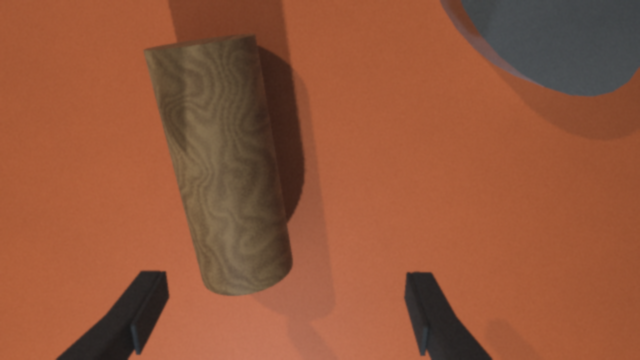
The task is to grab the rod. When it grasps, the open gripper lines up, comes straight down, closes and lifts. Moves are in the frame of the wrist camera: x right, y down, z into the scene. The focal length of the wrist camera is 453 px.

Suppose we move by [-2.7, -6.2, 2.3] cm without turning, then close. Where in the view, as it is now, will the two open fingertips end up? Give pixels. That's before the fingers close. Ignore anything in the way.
[120, 111] and [326, 113]

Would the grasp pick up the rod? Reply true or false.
true

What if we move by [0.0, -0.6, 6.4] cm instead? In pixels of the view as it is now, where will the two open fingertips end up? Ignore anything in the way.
[212, 241] and [380, 242]

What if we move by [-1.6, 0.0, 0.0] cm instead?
[122, 283] and [359, 285]

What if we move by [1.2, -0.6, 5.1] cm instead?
[233, 244] and [411, 245]

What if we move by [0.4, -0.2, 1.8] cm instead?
[193, 269] and [405, 270]
